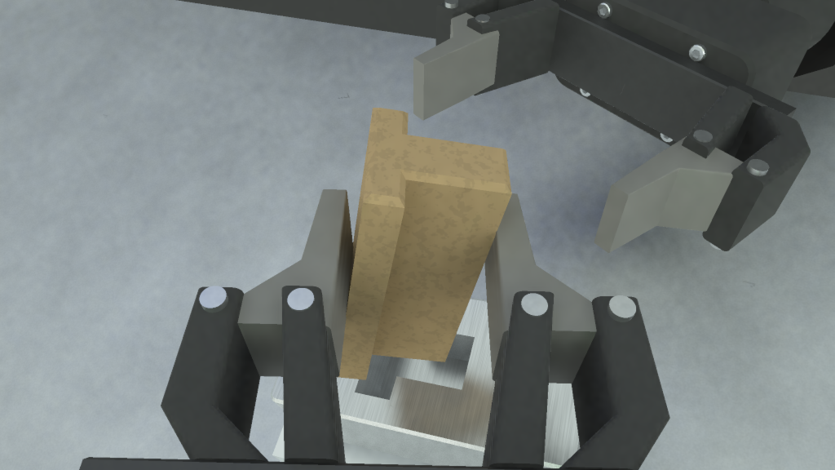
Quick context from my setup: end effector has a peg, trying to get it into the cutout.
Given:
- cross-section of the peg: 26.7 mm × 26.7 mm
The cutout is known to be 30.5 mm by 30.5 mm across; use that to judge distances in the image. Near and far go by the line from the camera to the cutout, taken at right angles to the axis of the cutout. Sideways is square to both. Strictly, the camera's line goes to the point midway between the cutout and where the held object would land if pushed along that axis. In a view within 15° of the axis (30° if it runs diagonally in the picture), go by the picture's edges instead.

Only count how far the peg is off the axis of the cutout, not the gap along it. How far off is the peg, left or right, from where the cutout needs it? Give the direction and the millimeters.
4.2 mm left
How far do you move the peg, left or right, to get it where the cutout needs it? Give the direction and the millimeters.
4.2 mm right
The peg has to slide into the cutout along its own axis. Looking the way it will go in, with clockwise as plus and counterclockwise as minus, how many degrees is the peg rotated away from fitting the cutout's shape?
-15.2°
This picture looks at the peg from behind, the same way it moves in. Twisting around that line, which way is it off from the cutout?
Counterclockwise.
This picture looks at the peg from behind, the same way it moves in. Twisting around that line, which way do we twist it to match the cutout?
Clockwise.
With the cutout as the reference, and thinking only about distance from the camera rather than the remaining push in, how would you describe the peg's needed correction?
Further from the camera
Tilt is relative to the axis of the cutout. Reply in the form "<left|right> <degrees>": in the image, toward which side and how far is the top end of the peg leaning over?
right 22.8
